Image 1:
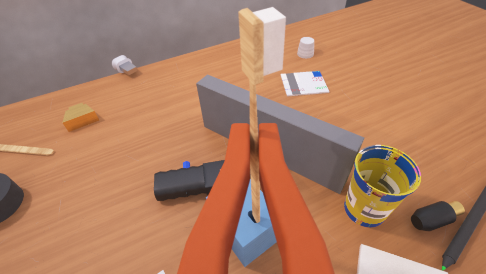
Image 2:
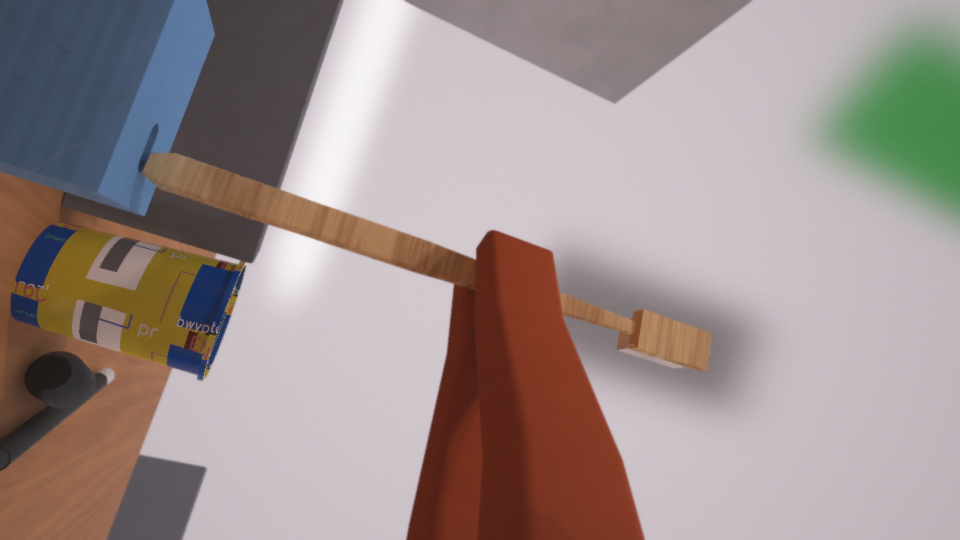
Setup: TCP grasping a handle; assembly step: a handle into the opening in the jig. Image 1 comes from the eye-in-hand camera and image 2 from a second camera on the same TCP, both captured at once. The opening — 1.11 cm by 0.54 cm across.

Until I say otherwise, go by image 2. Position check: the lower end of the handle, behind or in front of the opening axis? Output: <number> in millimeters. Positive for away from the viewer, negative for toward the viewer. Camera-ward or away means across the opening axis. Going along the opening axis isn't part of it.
-0.6
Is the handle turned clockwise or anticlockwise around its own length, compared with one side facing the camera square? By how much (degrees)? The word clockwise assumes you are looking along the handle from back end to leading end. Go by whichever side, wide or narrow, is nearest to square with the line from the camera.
Clockwise, 18 degrees
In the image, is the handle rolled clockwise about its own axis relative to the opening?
Yes
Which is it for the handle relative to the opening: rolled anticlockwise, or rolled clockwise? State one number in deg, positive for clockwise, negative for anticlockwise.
+11
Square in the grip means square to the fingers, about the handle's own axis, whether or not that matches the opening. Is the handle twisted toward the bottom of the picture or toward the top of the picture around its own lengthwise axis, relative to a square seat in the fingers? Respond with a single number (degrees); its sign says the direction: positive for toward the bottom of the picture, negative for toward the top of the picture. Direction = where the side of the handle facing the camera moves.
+27
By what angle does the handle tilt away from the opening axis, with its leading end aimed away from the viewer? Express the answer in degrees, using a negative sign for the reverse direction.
+1
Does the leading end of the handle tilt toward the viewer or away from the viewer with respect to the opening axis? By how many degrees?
Away, 1 degree
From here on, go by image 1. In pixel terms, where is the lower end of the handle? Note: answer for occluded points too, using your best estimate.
[256, 219]
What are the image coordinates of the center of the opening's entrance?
[253, 216]
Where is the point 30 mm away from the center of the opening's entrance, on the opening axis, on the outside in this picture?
[253, 194]
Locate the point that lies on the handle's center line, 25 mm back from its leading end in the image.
[255, 202]
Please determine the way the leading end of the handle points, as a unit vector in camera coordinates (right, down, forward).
[0.04, 0.67, 0.74]
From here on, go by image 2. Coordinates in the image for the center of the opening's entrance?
[148, 148]
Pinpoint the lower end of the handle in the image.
[147, 163]
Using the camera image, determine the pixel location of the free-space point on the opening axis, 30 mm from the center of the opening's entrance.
[291, 197]
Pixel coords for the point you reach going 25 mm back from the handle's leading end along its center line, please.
[268, 204]
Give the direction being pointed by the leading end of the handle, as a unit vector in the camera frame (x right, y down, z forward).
[-0.90, -0.31, -0.30]
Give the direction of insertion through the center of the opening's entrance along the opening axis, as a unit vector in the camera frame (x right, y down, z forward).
[-0.90, -0.31, -0.32]
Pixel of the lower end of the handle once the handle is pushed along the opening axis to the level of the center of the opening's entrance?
[142, 162]
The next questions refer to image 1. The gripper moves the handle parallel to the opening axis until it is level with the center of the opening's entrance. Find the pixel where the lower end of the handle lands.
[256, 220]
